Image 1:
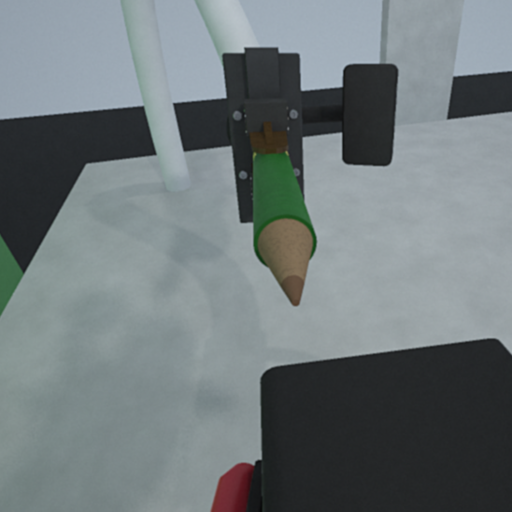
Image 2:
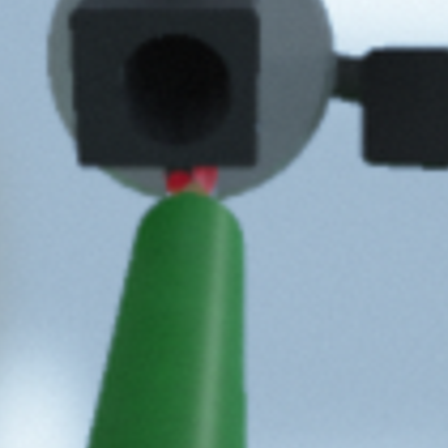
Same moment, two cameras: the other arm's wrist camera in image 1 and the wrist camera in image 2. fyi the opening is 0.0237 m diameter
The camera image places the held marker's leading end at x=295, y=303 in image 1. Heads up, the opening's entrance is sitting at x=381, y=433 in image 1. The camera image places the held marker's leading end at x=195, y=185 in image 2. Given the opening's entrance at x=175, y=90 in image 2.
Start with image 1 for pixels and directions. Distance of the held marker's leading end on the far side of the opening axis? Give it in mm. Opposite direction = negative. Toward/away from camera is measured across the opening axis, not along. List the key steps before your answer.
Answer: Image 1: leading end at x=295, y=303, opening at x=381, y=433
Image 2: leading end at x=195, y=185, opening at x=175, y=90
Let g be the gap along the axis, d the offset away from image 1's camera, and s the offset to the right in image 1
s ≈ -8.9 mm
In image 1 it looks 28.4 mm out along the axis: 0.81 g - 0.58 d - 0.05 s = 28.4
In image 2 it looks 7.1 mm across the axis (right is positive): -1.0 d - 0.02 s = 7.1
Solving: g = 29.6 mm, d = -6.9 mm
=> -6.9
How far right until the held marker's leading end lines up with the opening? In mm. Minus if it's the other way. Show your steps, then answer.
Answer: Leading end at x=295, y=303, opening at x=381, y=433
Gap along the axis ≈ 29.5 mm
Pushed straight in, it lands at x=315, y=420
Its miss has a component of 60.0 px left
Scale that way ≈ 6.74 px/mm
Offset = 60.0 / 6.74 = 8.9 mm
=> 8.9
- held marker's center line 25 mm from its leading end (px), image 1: x=286, y=250
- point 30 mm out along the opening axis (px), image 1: x=341, y=315
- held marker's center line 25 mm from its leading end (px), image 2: x=190, y=235
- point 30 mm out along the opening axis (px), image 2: x=166, y=133
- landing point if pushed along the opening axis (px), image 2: x=200, y=138
